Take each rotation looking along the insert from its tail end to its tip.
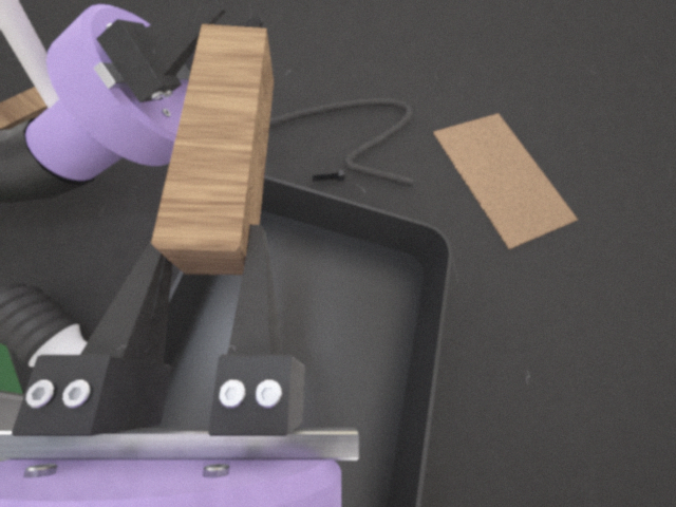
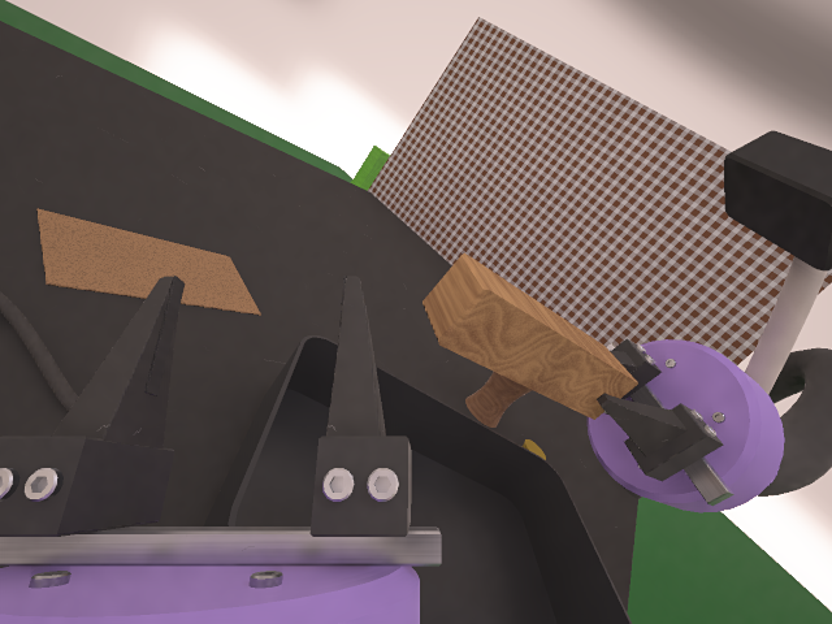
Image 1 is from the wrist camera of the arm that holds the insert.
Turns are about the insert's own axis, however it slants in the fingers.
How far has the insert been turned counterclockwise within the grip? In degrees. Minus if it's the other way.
-4

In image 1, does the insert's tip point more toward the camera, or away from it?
away
